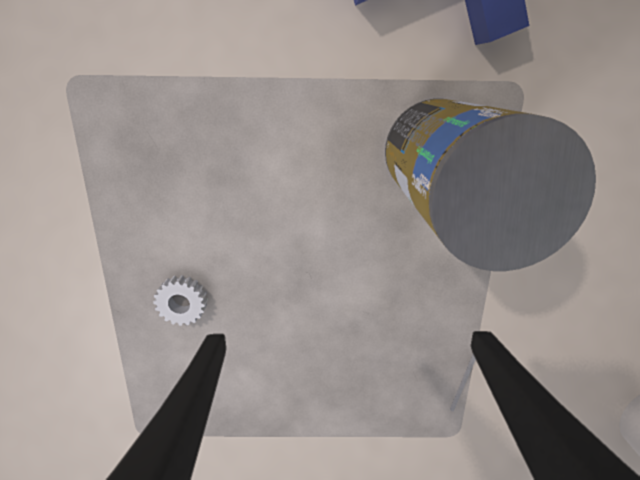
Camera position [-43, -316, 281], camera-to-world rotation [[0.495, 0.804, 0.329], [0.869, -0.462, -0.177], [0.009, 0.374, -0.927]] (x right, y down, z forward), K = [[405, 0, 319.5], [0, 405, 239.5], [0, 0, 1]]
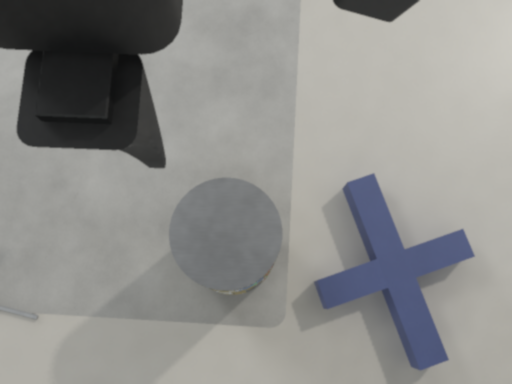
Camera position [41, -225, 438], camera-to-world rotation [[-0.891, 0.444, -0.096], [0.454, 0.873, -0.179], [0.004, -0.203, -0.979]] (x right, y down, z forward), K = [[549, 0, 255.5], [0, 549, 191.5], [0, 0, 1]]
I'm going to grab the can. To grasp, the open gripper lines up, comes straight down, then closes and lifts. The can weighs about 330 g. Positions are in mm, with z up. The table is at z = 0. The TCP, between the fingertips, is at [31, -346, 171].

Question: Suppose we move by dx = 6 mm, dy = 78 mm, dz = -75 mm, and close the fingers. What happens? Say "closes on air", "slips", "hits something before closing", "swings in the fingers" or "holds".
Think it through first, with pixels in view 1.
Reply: Open fingertips: [404, 184] and [574, 182]
Their height above the table: 96 mm
Way in: clear.
The fingers overlap it by 26 mm from their tips.
Width at the pads: 65 mm
Once gripped, the pads press on it head-on.
Weight: about 330 g
Center of mass: [462, 167], 1 mm horizontally from the middle of where it's gripped
The pads can hold that.
Answer: holds
